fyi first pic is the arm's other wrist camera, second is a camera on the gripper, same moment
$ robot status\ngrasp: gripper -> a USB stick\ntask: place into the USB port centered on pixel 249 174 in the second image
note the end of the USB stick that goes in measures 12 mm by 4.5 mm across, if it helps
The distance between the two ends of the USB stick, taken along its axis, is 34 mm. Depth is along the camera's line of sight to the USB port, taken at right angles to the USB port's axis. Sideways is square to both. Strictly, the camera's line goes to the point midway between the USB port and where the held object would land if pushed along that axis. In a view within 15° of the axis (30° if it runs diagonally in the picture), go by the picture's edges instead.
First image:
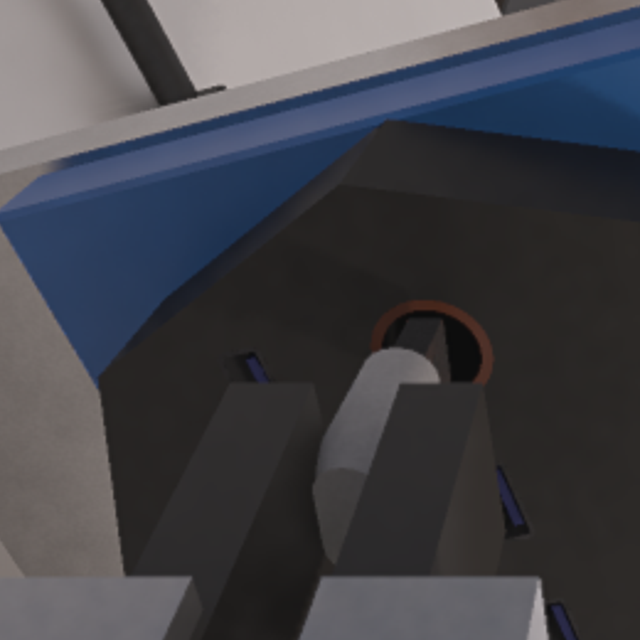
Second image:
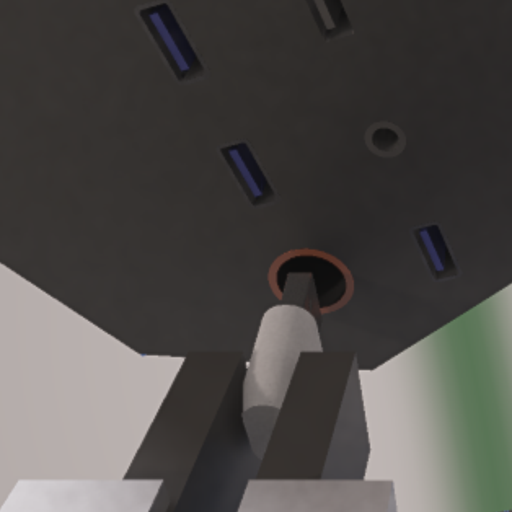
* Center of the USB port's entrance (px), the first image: (500, 502)
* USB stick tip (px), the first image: (431, 358)
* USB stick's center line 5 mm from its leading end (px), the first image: (421, 378)
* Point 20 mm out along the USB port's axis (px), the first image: (469, 597)
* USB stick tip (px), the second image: (305, 296)
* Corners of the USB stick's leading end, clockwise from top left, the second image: (288, 272), (312, 272), (322, 319), (299, 320)
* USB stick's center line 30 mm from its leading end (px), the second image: (276, 414)
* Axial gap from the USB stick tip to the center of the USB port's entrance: 3.0 mm
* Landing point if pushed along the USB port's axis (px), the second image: (308, 286)
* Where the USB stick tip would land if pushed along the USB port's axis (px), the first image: (436, 346)
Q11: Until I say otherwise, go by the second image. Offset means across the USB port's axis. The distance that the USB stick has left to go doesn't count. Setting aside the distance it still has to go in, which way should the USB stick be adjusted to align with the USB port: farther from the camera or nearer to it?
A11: Nearer
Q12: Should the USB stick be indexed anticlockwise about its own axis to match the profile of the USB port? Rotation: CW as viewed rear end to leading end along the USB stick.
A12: Yes
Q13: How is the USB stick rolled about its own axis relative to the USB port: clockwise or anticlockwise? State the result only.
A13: Clockwise
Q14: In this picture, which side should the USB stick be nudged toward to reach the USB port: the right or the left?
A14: It should be nudged toward the left.
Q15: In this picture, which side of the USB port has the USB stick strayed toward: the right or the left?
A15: It has strayed toward the right.
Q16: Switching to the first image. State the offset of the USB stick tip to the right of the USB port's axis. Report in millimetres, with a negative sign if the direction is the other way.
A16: -15.5
